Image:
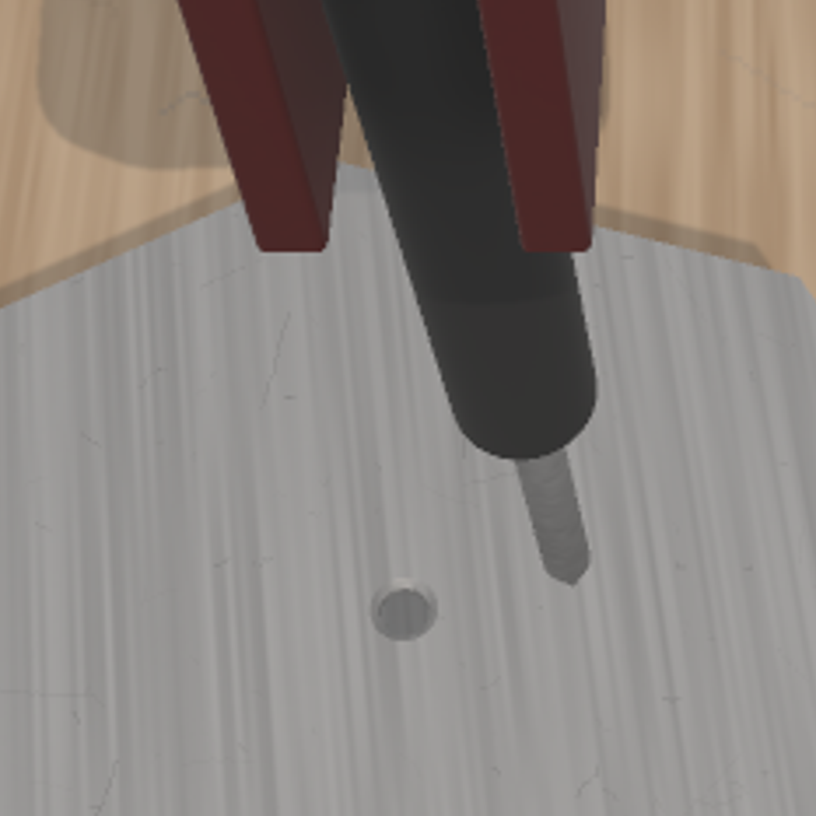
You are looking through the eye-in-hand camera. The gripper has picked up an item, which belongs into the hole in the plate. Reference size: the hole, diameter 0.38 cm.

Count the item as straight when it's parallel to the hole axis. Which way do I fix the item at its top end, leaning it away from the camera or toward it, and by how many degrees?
Away from the camera, 3°

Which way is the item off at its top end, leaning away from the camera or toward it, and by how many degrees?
Toward the camera, 3°

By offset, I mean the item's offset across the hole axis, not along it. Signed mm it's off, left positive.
-12.2 mm

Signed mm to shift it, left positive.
12.2 mm

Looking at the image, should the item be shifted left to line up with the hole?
Yes

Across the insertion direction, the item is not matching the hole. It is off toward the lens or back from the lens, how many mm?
Toward the lens, 1.4 mm.

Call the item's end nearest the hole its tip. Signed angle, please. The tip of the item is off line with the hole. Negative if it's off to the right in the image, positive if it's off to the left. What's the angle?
-7°

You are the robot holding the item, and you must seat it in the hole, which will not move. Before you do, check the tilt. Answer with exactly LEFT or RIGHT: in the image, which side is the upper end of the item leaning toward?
LEFT

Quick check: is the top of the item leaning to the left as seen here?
Yes.
